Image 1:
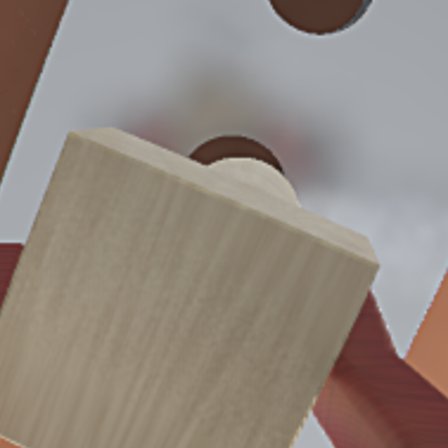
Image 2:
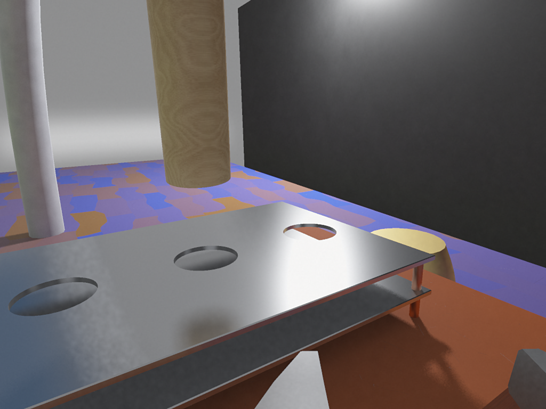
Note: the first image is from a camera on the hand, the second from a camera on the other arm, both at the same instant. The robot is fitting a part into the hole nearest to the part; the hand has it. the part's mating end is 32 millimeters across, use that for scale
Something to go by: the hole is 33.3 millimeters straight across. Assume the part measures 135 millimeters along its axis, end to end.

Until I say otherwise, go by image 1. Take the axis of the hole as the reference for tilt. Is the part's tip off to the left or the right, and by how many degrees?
The right, 5°
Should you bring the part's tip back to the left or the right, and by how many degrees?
The left, 5°
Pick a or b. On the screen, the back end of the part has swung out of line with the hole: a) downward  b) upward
b
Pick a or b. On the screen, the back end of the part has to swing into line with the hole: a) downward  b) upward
a
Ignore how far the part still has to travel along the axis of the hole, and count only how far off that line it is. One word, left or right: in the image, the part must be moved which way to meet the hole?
left
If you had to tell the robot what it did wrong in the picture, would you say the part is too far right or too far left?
I'd say it's too far right.
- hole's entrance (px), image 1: (232, 189)
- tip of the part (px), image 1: (239, 218)
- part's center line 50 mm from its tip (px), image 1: (222, 245)
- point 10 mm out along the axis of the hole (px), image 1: (232, 194)
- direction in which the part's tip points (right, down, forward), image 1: [0.16, -0.21, 0.96]
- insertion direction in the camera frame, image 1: [0.07, -0.29, 0.95]
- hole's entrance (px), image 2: (206, 257)
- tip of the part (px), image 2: (198, 177)
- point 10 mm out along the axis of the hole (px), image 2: (204, 239)
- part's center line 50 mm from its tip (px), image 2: (191, 71)
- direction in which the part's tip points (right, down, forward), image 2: [0.00, 0.93, 0.37]
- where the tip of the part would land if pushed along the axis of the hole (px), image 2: (204, 256)
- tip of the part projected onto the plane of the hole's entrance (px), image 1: (238, 191)
